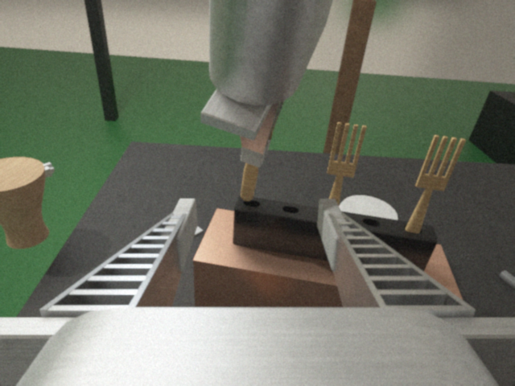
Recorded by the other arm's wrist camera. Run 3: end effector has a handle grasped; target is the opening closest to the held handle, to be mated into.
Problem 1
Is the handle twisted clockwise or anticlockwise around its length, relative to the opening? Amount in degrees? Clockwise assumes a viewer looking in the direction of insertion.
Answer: Can't tell exactly from this view: probably between 9° clockwise and 22° anticlockwise. A closer look or another angle would help.
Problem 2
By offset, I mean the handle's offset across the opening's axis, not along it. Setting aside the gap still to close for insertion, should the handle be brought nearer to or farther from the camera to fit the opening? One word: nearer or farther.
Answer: nearer
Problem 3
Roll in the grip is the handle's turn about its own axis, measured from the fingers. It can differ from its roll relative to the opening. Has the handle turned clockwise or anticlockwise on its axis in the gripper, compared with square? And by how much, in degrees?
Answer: Can't tell exactly from this view: probably between 5° anticlockwise and 36° anticlockwise. I'd look again from closer, or from another side.
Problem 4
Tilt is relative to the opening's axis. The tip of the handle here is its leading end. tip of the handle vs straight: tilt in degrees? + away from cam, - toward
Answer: +22°
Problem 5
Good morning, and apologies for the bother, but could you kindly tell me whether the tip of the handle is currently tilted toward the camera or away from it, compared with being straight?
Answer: Away
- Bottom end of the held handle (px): [246, 198]
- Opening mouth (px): [251, 203]
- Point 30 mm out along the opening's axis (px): [254, 169]
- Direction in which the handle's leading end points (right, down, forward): [-0.11, 0.56, 0.82]
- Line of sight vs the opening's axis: 55°
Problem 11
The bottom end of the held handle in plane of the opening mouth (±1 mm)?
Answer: Yes
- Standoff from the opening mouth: 0.9 mm
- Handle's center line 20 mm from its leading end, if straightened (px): [248, 177]
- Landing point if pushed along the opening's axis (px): [246, 199]
